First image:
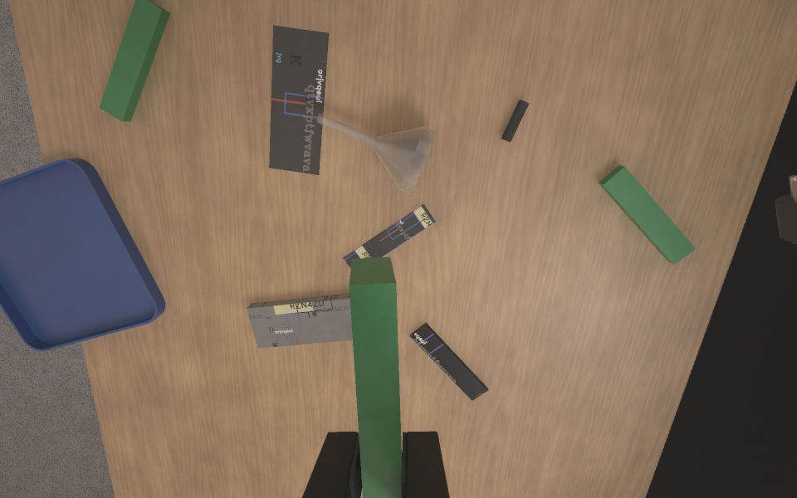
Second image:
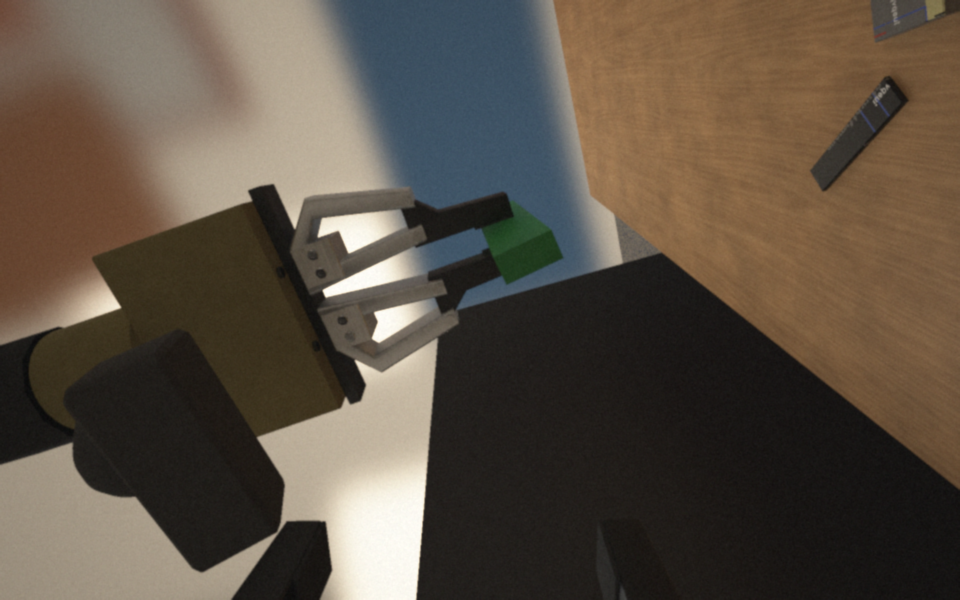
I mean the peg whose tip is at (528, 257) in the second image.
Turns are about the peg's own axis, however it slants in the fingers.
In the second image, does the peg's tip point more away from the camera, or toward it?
toward

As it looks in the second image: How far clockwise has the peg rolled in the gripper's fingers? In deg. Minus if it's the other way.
-7

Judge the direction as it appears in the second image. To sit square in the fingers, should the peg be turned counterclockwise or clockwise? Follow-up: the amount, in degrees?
clockwise, 7°

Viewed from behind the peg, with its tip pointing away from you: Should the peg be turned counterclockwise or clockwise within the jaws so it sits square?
counterclockwise
